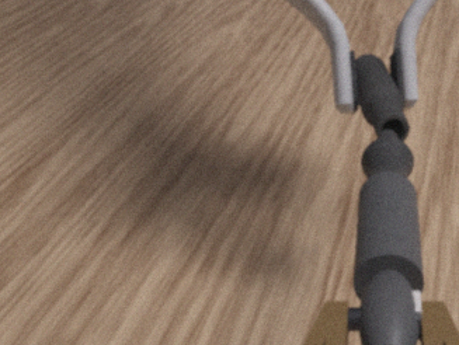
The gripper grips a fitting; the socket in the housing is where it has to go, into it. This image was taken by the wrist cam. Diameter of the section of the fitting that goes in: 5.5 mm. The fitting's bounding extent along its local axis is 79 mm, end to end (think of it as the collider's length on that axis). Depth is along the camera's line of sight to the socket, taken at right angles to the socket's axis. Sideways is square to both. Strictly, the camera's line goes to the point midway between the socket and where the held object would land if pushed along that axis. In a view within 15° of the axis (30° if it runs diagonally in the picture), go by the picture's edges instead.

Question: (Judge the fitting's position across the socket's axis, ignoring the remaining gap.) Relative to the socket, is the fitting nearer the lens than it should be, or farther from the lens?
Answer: Nearer
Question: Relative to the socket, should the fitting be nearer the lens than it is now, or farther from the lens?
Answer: Farther
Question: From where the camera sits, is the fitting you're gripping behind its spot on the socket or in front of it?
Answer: In front
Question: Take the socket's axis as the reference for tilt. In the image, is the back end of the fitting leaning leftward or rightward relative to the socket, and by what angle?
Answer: Leftward, 9°
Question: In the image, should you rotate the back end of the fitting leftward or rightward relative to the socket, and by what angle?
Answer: Rightward, 9°
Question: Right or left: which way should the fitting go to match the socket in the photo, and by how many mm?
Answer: Right, 2.1 mm
